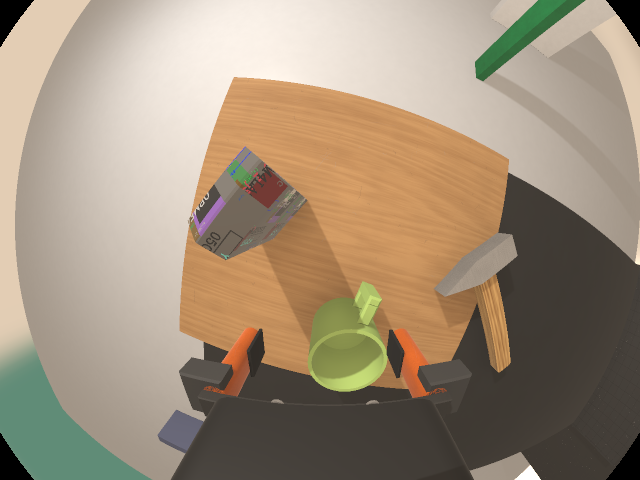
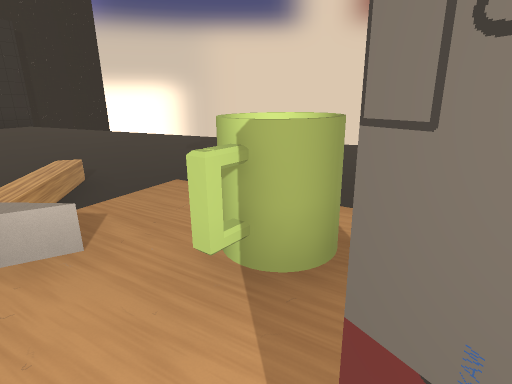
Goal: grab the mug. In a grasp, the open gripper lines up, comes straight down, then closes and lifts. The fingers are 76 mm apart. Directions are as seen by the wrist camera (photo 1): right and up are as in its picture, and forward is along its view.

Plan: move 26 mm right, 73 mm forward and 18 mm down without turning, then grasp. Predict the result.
It's held firmly, and lifts cleanly.

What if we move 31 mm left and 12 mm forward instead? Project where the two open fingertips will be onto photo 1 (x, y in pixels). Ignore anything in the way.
[225, 329] and [336, 336]

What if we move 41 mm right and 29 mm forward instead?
[328, 325] and [426, 321]

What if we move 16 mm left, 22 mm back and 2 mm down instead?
[228, 357] and [369, 363]

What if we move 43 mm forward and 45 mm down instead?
[279, 367] and [369, 367]

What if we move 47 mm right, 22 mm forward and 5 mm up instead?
[338, 323] and [439, 317]

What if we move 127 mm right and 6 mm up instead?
[456, 323] and [527, 309]

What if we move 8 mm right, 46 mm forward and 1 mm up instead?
[287, 316] and [382, 316]

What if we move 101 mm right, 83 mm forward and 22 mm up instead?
[389, 282] and [456, 278]
